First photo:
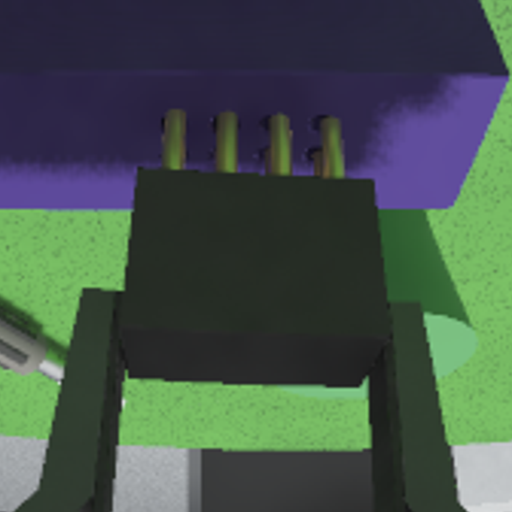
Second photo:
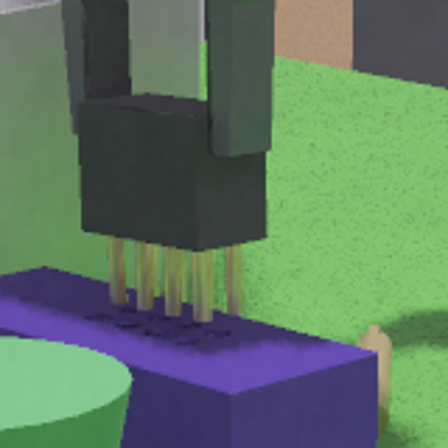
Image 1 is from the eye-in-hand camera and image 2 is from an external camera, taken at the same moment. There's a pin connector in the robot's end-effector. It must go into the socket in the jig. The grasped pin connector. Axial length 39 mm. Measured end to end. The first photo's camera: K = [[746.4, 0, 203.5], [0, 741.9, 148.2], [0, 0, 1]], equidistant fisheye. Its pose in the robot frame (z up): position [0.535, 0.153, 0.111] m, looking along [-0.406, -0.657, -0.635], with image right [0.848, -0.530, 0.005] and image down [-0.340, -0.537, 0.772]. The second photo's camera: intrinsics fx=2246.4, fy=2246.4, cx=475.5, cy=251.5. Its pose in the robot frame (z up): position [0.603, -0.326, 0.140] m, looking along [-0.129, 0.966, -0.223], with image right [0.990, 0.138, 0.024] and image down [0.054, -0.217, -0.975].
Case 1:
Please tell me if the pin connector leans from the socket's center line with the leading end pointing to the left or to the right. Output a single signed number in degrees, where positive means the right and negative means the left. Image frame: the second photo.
+2

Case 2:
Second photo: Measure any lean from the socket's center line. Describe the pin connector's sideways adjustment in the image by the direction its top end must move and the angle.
Right, 2°

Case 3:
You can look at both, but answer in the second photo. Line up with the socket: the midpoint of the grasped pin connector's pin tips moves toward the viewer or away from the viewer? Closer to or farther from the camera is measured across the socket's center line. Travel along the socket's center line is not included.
toward

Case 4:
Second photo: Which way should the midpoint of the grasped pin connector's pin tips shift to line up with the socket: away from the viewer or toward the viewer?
toward

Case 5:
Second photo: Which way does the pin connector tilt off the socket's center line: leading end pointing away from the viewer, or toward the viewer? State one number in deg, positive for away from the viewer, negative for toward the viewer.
-2

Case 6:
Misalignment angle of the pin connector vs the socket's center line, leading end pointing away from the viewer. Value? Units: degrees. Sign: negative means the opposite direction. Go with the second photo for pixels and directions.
-2

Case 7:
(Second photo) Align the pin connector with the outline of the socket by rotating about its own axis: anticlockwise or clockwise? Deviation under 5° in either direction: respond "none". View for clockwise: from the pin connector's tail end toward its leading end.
none

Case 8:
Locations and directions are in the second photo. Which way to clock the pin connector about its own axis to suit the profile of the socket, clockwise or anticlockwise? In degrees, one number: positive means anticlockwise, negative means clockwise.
+2

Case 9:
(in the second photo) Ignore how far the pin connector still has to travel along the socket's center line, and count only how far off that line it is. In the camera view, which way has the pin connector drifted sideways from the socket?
To the right
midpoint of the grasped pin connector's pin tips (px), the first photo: [251, 136]
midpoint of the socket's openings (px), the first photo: [247, 141]
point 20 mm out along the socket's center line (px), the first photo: [253, 243]
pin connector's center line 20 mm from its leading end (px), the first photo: [251, 242]
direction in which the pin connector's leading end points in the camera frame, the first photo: [0.04, -0.77, 0.64]
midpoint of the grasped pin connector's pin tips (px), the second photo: [176, 307]
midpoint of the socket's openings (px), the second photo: [157, 325]
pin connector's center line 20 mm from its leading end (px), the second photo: [172, 202]
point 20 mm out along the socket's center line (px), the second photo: [157, 220]
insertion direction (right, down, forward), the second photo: [-0.02, 0.97, 0.22]
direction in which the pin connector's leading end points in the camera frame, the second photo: [0.01, 0.98, 0.19]
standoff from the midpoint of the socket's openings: 2.6 mm
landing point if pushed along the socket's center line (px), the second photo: [176, 321]
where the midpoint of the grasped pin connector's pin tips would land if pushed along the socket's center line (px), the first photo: [250, 123]

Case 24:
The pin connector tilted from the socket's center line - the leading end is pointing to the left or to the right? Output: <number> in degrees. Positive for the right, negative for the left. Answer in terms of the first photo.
+3
